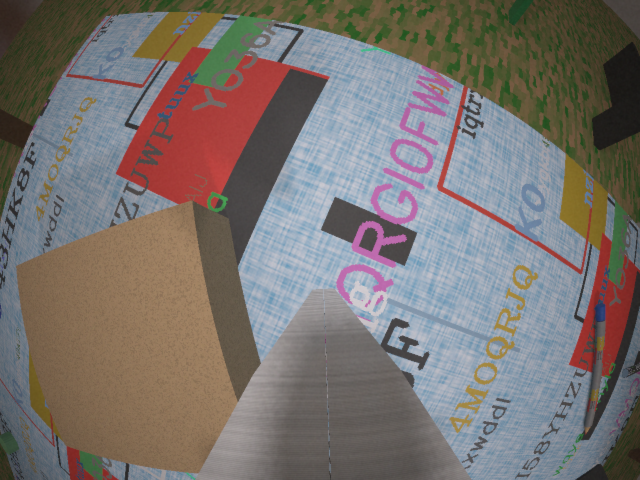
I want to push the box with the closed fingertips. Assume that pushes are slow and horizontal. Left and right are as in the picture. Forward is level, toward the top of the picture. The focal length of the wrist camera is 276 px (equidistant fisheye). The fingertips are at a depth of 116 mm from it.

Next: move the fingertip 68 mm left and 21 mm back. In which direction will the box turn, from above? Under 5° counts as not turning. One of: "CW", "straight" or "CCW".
straight
